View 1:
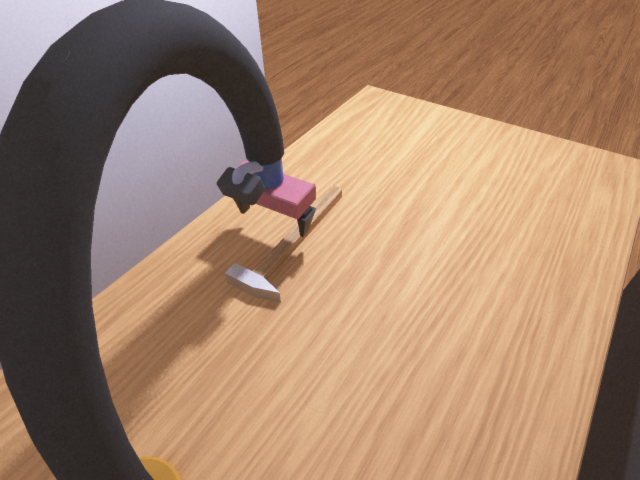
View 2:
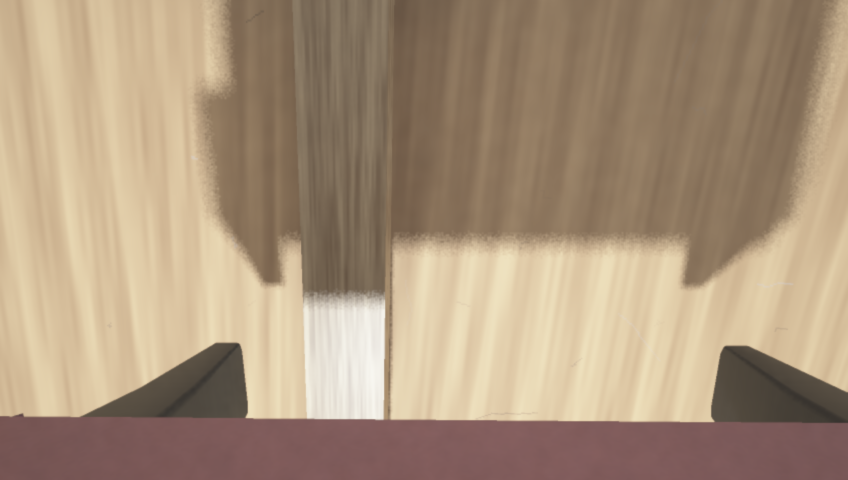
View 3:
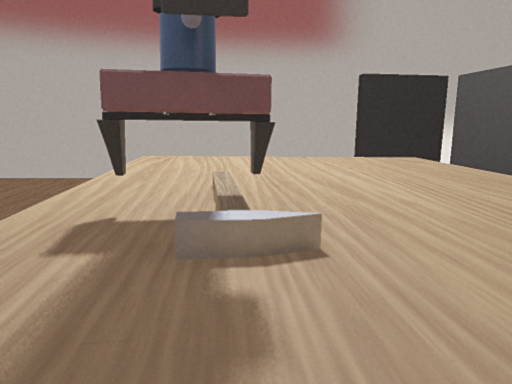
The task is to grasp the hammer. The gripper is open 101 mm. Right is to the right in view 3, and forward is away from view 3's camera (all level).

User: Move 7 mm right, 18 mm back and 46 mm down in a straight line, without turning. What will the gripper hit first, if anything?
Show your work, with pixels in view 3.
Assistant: Path of the gripper's tip: (190, 173) to (196, 236)
Height above the table: 32 mm to -14 mm
After 35 mm, a finger hits the table at (129, 216).
Answer: The table
